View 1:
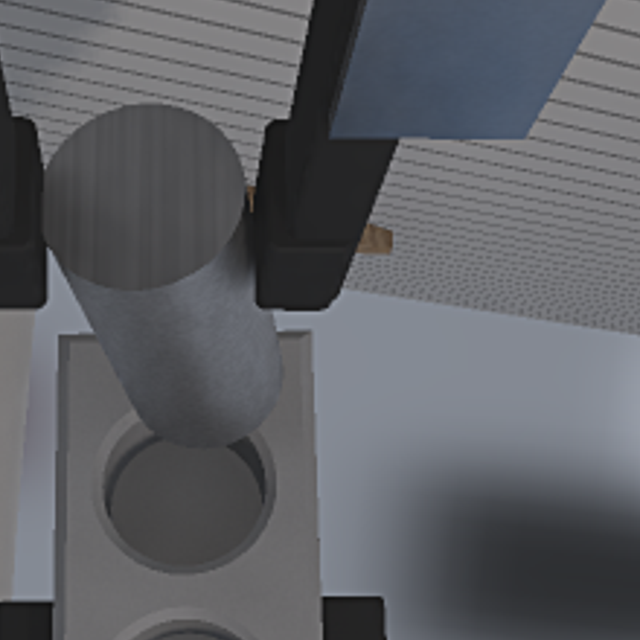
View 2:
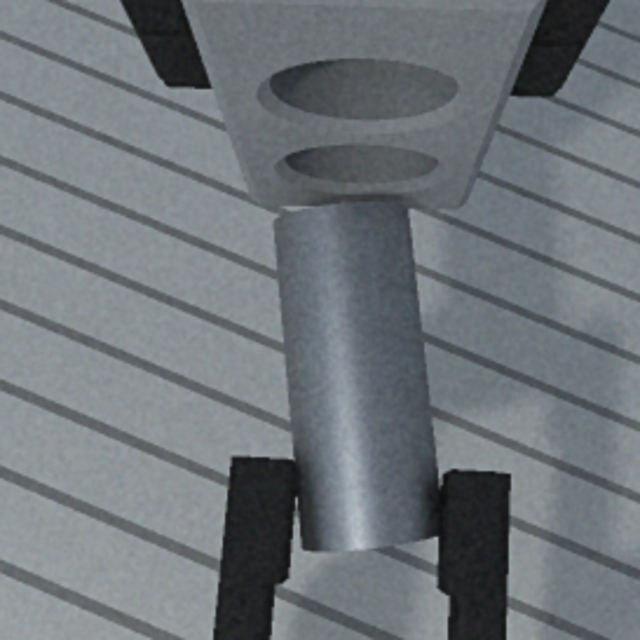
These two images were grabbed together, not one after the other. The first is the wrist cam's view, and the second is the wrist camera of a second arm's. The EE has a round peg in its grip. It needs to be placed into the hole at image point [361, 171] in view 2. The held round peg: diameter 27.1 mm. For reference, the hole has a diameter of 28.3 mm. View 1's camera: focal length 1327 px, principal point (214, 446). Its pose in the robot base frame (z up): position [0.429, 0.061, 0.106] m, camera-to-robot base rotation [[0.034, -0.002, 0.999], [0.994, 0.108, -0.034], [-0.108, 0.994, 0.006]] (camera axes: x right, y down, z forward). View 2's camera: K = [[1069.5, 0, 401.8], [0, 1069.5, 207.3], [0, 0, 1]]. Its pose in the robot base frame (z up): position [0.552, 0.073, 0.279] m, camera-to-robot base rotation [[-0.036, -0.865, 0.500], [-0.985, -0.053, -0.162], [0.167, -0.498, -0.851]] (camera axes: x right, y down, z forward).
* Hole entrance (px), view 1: (183, 482)
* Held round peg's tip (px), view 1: (205, 374)
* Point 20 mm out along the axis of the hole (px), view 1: (180, 452)
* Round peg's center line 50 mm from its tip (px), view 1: (156, 238)
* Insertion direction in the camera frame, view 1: [0.00, 0.26, 0.96]
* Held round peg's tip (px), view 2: (341, 216)
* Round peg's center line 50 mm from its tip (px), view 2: (367, 474)
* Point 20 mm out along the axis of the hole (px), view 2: (359, 278)
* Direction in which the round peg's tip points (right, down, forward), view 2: [-0.11, -0.98, 0.19]
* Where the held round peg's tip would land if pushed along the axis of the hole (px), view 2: (341, 197)
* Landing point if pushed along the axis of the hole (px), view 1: (205, 381)

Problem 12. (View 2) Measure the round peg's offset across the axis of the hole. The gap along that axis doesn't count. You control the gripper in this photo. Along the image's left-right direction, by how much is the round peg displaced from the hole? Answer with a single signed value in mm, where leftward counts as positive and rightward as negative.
+3.7 mm

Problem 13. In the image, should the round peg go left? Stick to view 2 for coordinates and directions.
No

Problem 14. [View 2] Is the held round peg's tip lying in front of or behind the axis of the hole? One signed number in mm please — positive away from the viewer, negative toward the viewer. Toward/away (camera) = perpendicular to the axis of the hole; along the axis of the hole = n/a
18.2

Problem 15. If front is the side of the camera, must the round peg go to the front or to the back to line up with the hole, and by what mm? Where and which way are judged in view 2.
To the front, 18.2 mm.

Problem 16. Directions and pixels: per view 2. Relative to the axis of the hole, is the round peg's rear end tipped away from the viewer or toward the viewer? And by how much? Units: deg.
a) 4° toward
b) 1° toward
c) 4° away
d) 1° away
c
